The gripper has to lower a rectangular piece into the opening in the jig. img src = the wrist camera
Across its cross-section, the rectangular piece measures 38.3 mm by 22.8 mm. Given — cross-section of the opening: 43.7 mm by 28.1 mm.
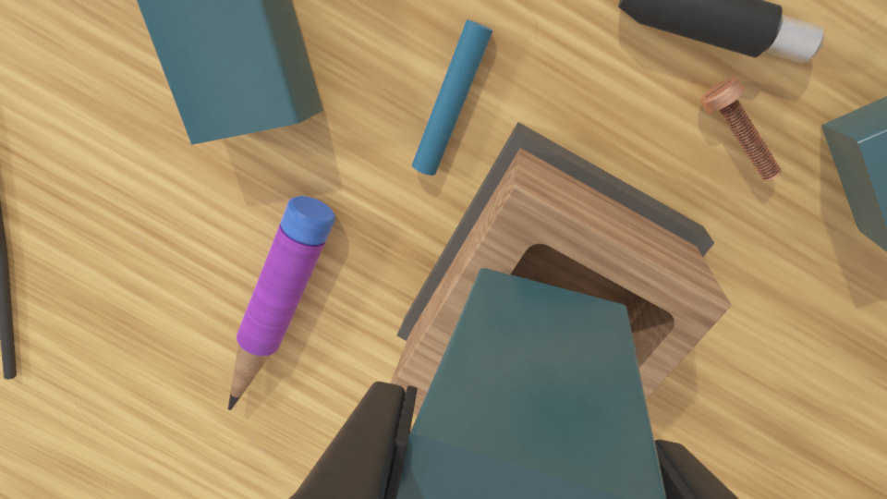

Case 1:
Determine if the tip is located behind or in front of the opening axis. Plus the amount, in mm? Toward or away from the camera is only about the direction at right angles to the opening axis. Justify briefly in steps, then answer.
Tip at (541, 324), opening at (577, 319)
Gap along the axis ≈ 5.1 mm
Pushed straight in, it lands at (541, 315)
Its miss has a component of 5.0 px toward the viewer
Scale that way ≈ 3.27 px/mm
Offset = 5.0 / 3.27 = 1.5 mm
Answer: 1.5 mm in front
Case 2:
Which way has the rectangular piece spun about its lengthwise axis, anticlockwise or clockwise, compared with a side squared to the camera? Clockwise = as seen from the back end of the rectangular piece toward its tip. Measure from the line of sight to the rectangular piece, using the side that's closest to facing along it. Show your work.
Across its tip, its midline runs from (470, 305) to (615, 345)
Square to the camera, that would run from (468, 315) to (617, 335)
So it's rolled about 9° clockwise
Answer: Clockwise
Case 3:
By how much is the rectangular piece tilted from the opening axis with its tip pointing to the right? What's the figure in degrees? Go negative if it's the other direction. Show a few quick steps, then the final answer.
Tip at (541, 324)
50 mm back along its center line: (527, 448)
If it were straight, that would be at (539, 467)
The difference has a component of 11.0 px to the left
At about 5.6 px/mm, that's 11.0 / 5.6 = 2.0 mm
Its back end leans asin(2.0 / 50) = 2° that way, so its tip points to the right
Answer: 2
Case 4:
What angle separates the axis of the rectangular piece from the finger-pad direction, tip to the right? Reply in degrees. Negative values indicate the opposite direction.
8
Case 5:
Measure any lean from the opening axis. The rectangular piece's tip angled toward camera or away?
away
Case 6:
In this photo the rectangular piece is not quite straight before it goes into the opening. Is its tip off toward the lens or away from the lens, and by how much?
Away from the lens, 5°
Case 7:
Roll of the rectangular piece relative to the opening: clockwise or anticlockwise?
Anticlockwise
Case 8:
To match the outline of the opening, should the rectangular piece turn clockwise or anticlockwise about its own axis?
Clockwise
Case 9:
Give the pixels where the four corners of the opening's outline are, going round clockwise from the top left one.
(534, 237), (681, 319), (617, 393), (480, 319)
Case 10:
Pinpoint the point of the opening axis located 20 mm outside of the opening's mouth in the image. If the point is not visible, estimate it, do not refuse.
(582, 362)
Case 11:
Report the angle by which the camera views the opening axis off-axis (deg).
30
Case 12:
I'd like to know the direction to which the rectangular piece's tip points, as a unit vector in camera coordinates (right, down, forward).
[0.21, -0.32, 0.92]
